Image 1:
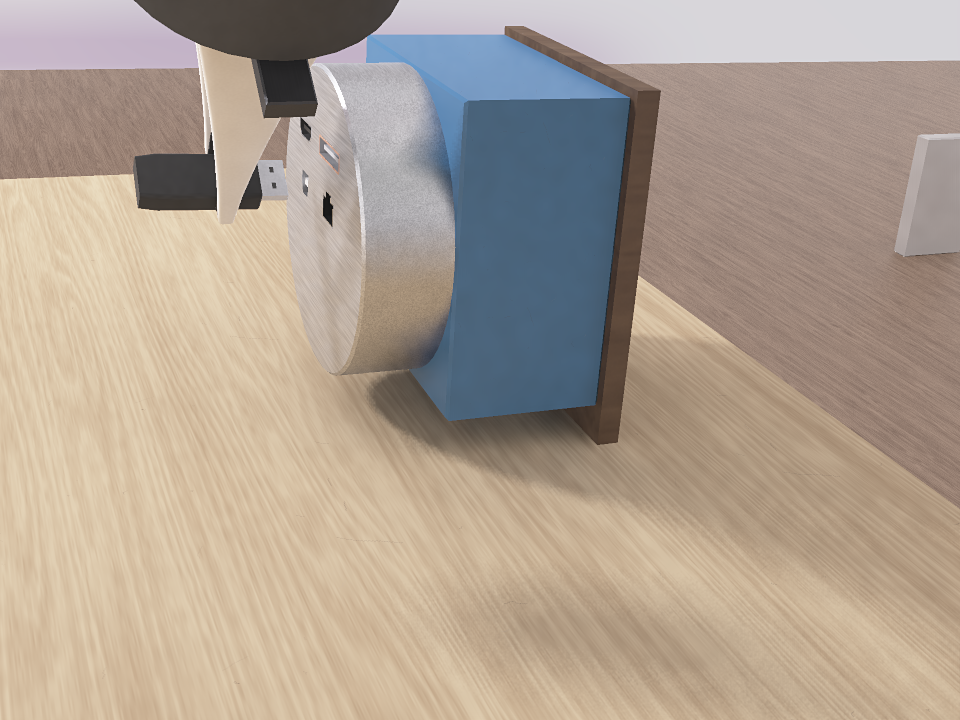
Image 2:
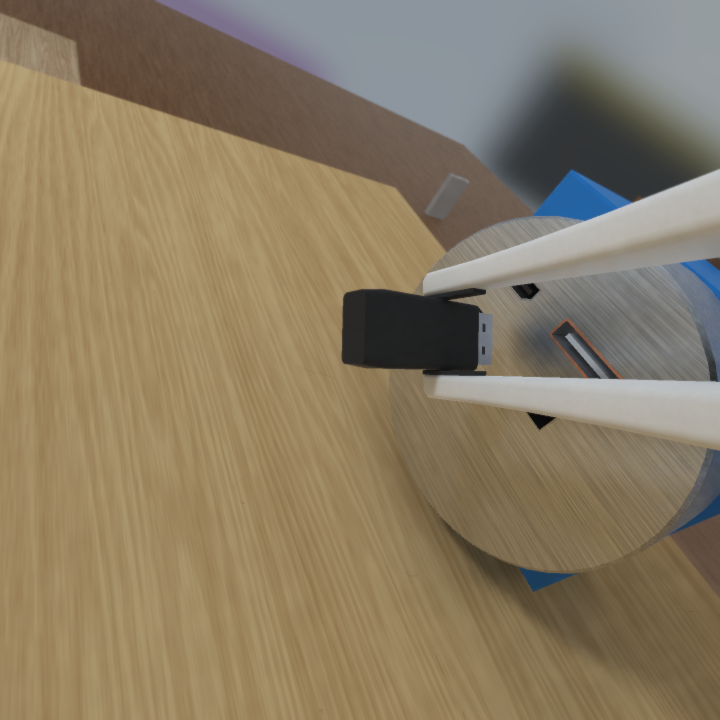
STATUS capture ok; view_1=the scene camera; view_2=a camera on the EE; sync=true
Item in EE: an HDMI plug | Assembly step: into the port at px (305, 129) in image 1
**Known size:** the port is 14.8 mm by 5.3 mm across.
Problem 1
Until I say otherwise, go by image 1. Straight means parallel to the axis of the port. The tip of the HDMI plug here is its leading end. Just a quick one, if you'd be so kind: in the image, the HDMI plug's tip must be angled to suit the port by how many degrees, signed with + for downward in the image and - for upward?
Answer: -1.9°
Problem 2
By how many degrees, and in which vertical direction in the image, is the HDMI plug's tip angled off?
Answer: 1.9° down
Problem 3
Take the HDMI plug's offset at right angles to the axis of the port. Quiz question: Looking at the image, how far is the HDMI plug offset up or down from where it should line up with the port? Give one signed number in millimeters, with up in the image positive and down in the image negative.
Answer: -17 mm
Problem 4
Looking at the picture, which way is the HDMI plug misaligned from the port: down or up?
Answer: Down
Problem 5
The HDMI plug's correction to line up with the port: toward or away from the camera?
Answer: Away
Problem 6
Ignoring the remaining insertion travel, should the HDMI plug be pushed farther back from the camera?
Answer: Yes.
